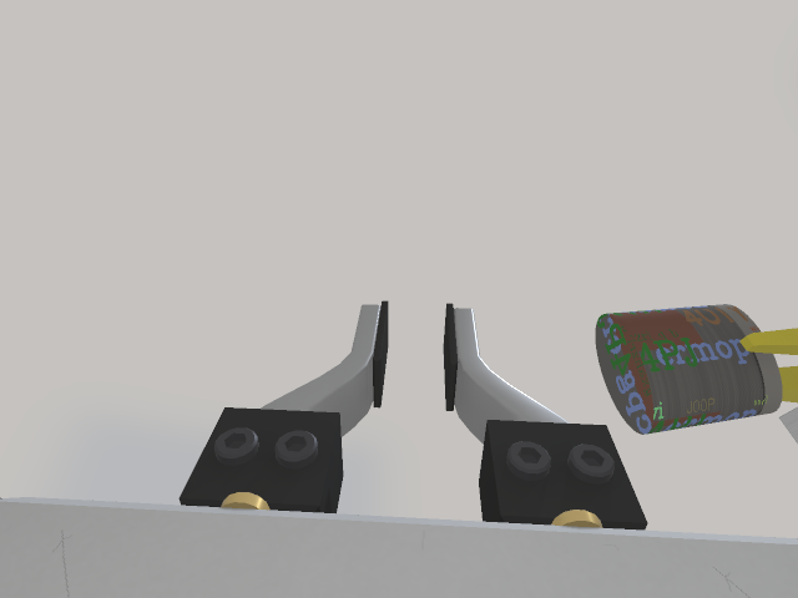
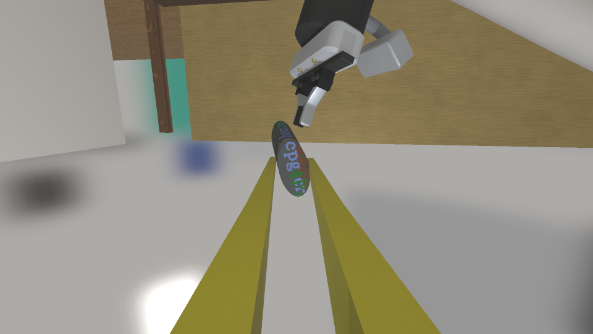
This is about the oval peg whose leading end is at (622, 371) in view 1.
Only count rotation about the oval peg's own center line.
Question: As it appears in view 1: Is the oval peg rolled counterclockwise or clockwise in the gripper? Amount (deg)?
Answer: Clockwise, 13.4 deg
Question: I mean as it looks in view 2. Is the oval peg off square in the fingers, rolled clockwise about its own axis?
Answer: No
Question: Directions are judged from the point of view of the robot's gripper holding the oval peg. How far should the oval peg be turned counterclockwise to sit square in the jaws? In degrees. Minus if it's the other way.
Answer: -13.4
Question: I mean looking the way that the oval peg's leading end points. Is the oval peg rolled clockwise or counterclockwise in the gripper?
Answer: Counterclockwise
